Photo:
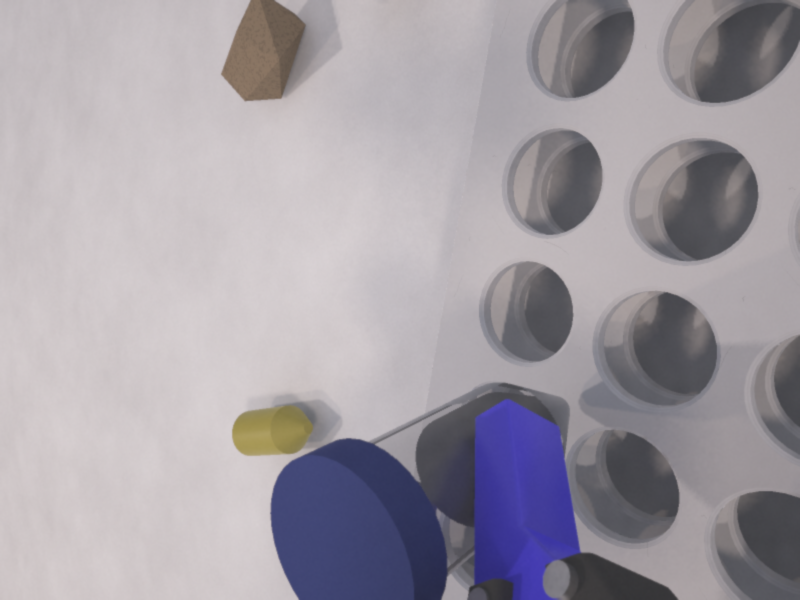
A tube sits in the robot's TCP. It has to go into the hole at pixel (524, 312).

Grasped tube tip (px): (557, 408)
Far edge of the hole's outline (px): (483, 322)
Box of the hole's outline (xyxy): [482, 261, 571, 363]
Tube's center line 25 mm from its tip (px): (506, 442)
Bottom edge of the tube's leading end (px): (561, 421)
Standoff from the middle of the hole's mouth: 7 mm
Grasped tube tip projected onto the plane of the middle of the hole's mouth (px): (569, 404)

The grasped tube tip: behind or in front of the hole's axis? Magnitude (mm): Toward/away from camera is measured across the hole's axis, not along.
7 mm in front

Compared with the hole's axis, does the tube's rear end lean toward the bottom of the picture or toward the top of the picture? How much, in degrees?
8° down

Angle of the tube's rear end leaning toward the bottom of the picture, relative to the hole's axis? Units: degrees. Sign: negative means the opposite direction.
+8
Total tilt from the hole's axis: 8°
